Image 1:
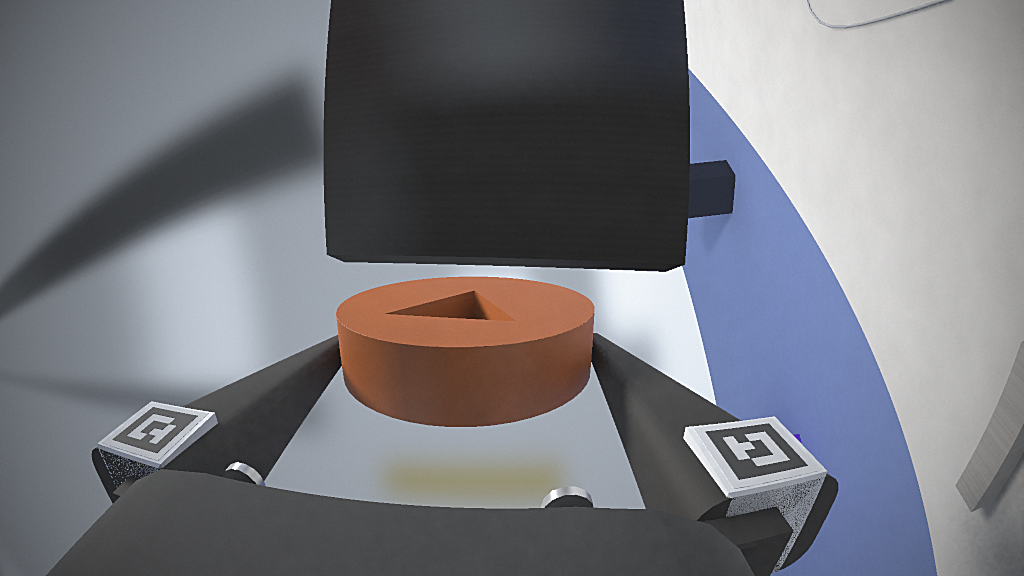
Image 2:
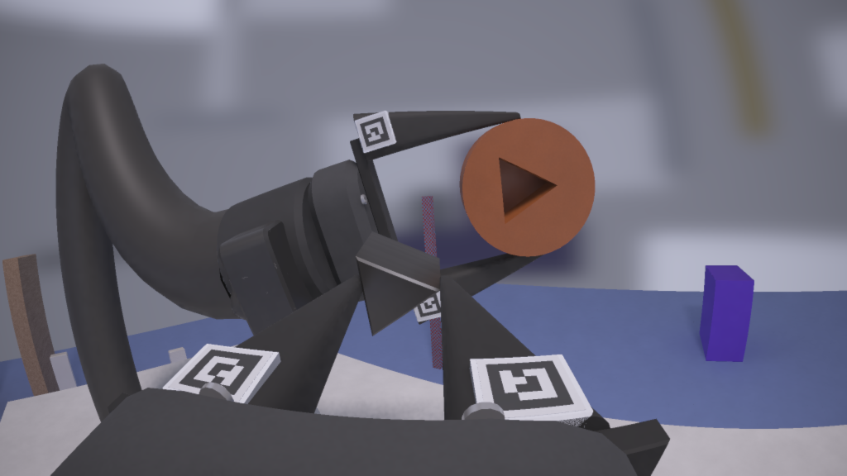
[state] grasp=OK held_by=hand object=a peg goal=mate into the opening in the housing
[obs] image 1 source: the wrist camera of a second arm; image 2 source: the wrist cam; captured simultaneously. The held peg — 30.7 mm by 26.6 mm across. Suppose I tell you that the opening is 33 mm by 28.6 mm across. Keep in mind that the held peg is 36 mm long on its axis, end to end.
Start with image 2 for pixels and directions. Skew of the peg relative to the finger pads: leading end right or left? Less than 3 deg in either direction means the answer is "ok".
ok

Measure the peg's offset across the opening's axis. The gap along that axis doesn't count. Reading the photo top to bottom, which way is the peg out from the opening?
Toward the bottom

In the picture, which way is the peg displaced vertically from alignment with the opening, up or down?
Down
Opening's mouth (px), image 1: [458, 307]
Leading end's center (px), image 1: [509, 252]
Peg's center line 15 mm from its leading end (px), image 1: [509, 102]
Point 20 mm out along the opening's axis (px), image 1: [456, 229]
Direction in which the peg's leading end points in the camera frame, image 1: [0.00, 0.97, 0.23]
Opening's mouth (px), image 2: [521, 189]
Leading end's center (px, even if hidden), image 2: [398, 262]
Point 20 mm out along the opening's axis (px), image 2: [532, 194]
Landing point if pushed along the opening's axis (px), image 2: [403, 247]
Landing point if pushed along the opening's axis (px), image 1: [507, 450]

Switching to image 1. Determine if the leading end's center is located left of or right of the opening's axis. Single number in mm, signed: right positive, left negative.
7.5

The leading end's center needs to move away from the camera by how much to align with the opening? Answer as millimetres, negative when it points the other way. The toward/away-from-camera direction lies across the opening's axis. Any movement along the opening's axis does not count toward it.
64.3

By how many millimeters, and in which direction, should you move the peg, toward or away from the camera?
64.3 mm away from the camera
